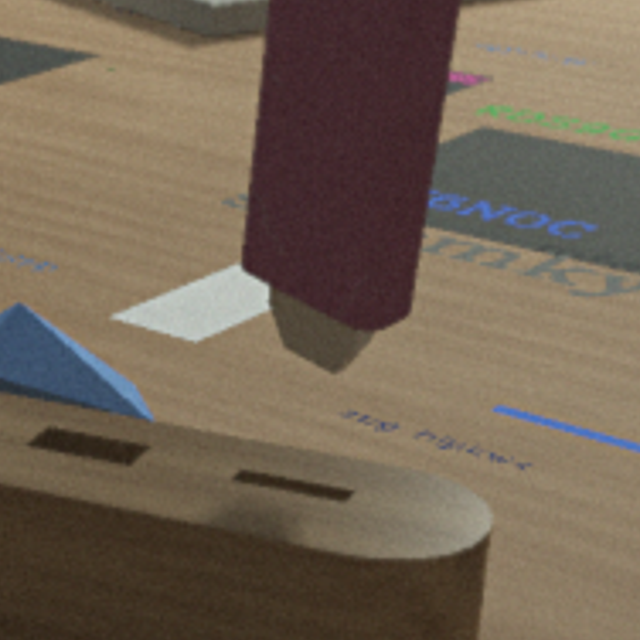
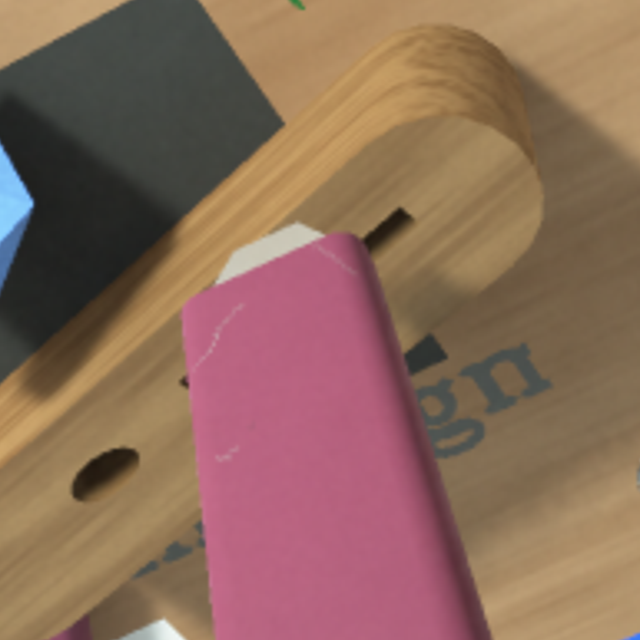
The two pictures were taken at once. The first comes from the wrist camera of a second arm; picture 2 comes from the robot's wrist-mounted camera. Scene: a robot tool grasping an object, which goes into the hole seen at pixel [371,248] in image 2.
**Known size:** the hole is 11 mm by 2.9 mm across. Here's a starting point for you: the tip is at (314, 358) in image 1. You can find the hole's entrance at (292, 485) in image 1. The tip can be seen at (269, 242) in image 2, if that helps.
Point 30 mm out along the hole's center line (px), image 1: (316, 170)
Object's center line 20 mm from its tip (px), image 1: (339, 170)
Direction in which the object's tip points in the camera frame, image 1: [0.02, 0.81, 0.59]
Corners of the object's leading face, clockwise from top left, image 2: (234, 251), (297, 222), (304, 234), (241, 262)
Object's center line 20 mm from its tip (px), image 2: (299, 385)
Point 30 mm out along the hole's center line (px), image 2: (367, 450)
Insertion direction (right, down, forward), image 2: [-0.09, -0.48, 0.87]
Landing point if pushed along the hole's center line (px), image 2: (276, 196)
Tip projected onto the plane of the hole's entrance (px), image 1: (308, 440)
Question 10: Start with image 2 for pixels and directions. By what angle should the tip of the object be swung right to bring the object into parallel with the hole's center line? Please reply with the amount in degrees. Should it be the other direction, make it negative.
11
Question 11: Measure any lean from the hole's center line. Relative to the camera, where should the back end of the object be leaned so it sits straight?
Toward the camera
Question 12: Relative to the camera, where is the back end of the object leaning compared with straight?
Away from the camera
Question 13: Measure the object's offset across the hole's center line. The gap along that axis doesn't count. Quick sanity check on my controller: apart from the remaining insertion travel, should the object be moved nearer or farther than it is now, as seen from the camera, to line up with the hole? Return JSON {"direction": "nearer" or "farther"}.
{"direction": "farther"}
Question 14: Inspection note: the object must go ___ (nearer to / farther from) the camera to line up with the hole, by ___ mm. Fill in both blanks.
Farther from, 5 mm
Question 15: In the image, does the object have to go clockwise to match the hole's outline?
No.
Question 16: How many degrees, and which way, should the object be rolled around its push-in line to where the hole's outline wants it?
23° counterclockwise.
